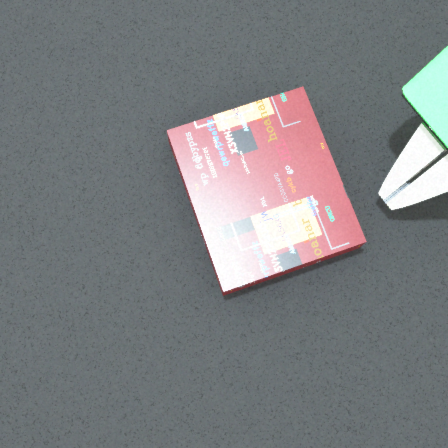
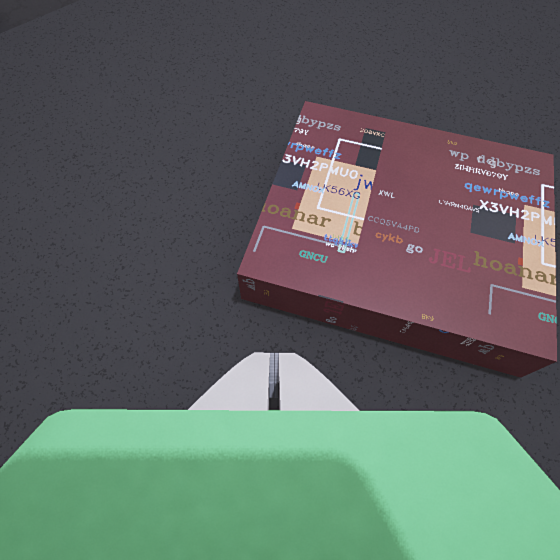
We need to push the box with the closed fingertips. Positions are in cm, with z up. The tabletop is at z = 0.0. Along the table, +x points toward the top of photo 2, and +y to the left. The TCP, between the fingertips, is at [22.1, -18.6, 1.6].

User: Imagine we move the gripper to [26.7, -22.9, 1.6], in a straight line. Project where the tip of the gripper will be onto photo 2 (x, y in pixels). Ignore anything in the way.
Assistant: [373, 254]

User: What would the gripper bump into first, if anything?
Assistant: The box

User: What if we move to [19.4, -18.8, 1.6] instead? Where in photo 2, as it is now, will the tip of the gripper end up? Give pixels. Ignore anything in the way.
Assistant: [277, 435]

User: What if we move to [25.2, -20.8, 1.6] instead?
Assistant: [326, 285]

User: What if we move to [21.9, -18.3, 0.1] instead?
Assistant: [266, 374]

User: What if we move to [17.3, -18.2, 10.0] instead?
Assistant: [238, 526]

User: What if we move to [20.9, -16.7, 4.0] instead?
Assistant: [211, 374]

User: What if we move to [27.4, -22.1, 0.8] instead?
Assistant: [350, 251]
